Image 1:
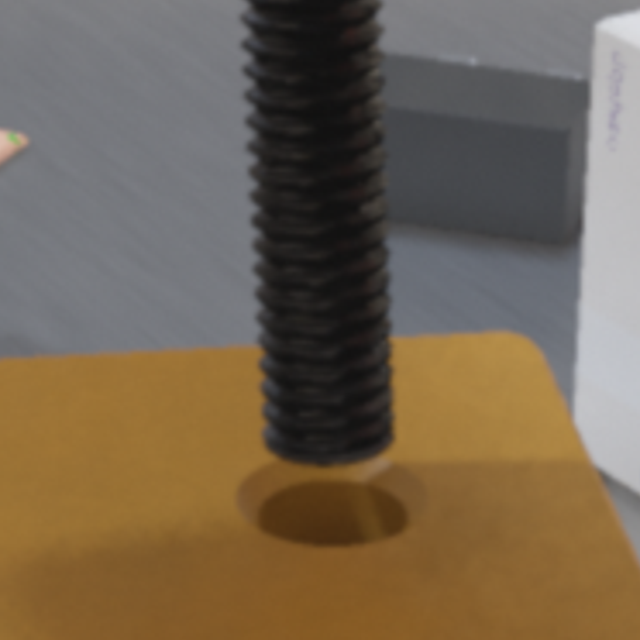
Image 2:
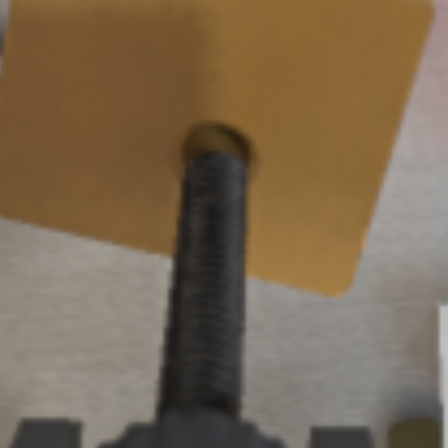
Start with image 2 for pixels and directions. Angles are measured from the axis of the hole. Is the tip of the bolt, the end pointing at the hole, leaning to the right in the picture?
No
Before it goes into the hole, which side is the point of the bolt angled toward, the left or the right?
It's angled toward the left.
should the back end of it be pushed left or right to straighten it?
left
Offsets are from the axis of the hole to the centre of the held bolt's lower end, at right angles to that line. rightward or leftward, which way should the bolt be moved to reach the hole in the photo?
leftward
